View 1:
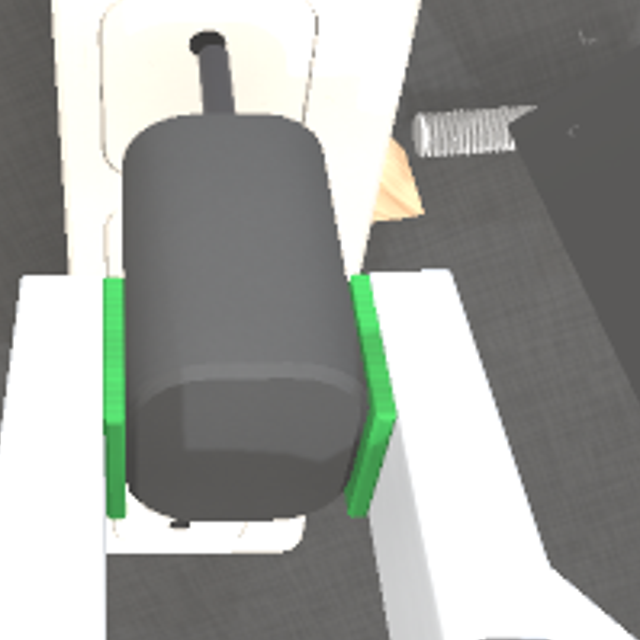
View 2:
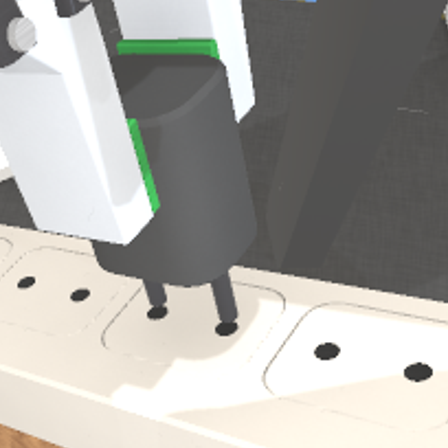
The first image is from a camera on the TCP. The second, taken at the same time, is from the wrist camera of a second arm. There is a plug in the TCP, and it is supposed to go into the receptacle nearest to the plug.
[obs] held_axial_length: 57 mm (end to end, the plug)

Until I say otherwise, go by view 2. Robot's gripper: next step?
Shift the plug 1.1 mm left and 1.5 mm away from the camera. Then slide it straight in.
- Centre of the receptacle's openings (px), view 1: (204, 92)
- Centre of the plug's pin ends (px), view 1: (210, 103)
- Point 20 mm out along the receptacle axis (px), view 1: (213, 191)
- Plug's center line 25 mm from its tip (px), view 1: (222, 234)
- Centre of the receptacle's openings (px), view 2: (191, 320)
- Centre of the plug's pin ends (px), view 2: (193, 309)
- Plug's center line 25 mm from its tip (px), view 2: (169, 221)
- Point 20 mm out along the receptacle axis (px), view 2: (172, 253)
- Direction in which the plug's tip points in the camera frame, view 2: [0.31, 0.71, 0.63]
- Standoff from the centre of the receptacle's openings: 4.2 mm
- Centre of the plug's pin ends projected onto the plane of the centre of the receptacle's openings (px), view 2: (196, 323)
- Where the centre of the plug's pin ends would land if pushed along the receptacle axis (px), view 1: (208, 83)

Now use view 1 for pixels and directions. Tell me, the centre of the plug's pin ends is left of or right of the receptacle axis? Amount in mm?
0.7 mm right

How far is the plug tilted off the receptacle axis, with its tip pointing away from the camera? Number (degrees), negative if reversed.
0
